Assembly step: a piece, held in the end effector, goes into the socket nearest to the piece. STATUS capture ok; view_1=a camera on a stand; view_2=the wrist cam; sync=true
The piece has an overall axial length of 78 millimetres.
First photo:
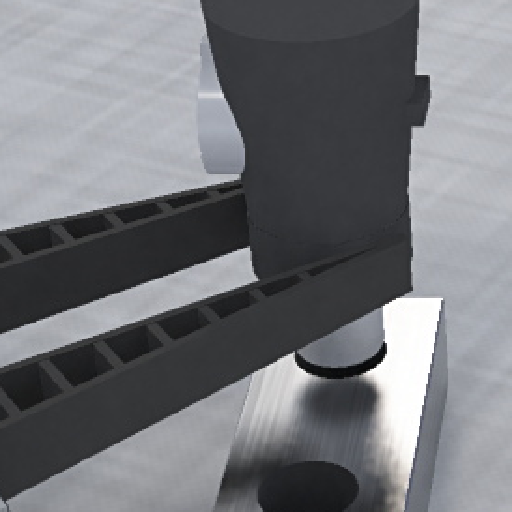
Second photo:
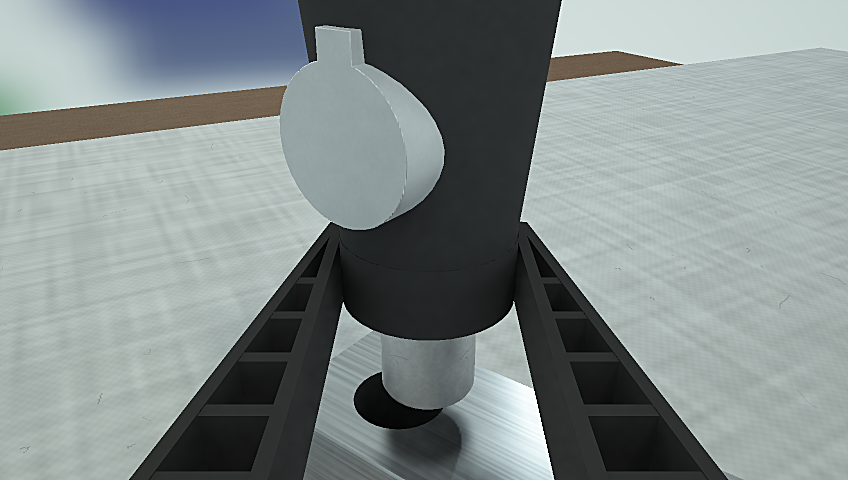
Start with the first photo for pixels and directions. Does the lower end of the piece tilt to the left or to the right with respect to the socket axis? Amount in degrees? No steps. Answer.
0.1 deg left
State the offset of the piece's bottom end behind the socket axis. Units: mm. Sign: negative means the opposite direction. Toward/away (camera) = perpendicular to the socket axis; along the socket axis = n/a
-6.5
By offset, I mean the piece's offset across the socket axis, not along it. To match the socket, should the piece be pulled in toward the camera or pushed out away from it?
Pushed out
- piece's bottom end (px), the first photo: (339, 342)
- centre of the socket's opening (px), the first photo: (341, 352)
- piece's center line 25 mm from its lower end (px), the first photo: (331, 237)
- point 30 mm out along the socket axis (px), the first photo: (330, 227)
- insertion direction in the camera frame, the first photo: [-0.01, 0.87, 0.48]
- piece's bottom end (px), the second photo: (428, 380)
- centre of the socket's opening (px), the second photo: (399, 397)
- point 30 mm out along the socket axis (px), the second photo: (396, 268)
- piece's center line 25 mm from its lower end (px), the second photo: (428, 268)
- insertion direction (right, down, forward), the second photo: [0.00, 0.90, 0.43]
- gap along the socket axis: 6.6 mm
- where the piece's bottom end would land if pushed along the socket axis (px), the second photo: (428, 406)
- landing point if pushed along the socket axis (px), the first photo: (342, 370)
